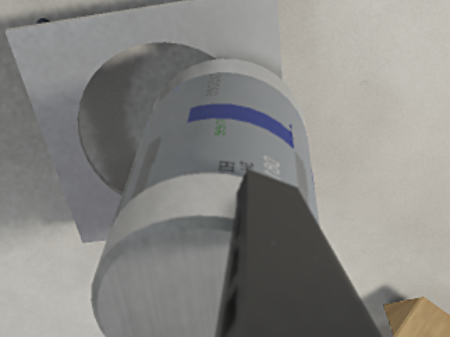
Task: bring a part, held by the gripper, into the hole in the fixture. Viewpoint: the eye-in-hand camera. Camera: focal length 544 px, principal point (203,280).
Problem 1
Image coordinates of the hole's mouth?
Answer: (167,135)
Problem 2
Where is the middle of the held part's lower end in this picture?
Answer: (226,135)
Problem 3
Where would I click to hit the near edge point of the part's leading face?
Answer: (234,63)
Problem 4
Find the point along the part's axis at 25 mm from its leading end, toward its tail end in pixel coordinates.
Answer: (223,170)
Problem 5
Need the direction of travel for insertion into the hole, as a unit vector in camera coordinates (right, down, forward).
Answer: [0.02, -0.65, 0.76]
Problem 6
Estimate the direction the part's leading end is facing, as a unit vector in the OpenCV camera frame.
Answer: [0.08, -0.66, 0.75]
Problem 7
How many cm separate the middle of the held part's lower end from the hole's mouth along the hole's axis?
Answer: 0.17 cm
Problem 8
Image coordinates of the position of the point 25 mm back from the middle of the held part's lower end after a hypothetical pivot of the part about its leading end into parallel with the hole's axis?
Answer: (227,169)
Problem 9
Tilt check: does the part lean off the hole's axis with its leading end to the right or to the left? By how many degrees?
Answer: 3° right
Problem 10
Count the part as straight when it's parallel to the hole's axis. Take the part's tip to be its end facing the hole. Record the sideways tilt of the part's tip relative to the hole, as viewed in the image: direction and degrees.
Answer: Right, 3°
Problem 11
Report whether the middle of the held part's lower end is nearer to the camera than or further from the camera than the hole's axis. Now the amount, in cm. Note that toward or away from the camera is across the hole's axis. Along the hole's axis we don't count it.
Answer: 0.23 cm nearer
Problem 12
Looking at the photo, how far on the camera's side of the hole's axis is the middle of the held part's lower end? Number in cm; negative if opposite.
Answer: 0.23
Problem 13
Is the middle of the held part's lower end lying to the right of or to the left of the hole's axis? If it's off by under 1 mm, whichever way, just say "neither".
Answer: Right
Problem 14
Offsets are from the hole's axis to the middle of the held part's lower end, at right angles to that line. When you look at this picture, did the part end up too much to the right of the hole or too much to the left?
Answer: right
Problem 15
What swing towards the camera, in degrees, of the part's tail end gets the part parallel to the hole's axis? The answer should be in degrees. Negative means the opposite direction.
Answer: 1
